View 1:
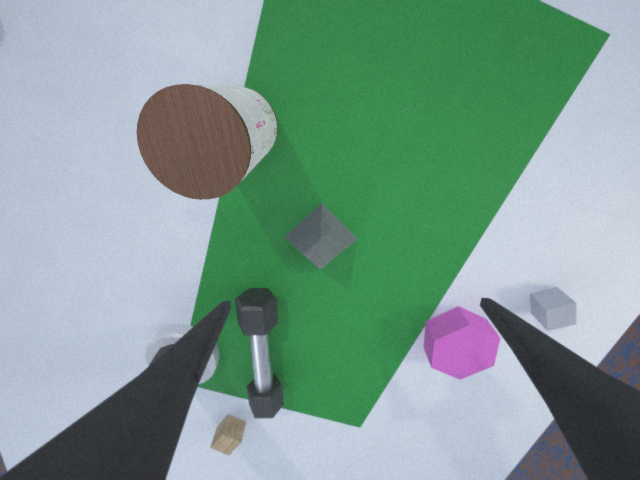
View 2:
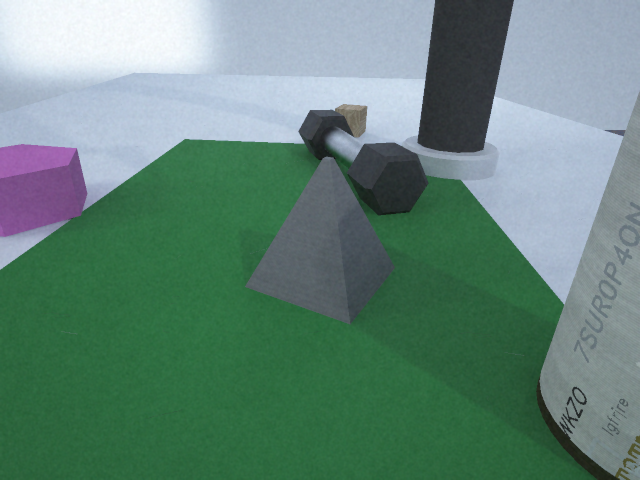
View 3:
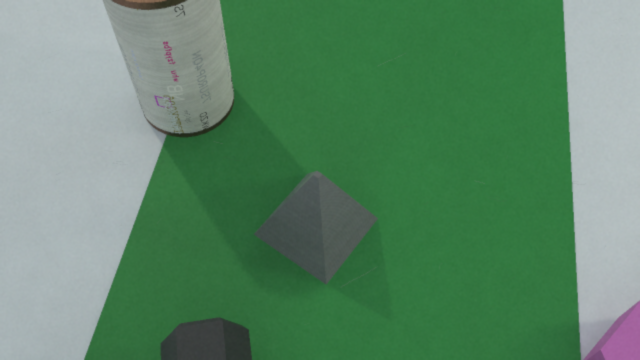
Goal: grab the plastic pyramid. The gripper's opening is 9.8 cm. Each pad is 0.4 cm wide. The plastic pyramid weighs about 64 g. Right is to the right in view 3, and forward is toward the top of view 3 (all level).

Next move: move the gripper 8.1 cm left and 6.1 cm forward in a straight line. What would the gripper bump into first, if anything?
Nothing
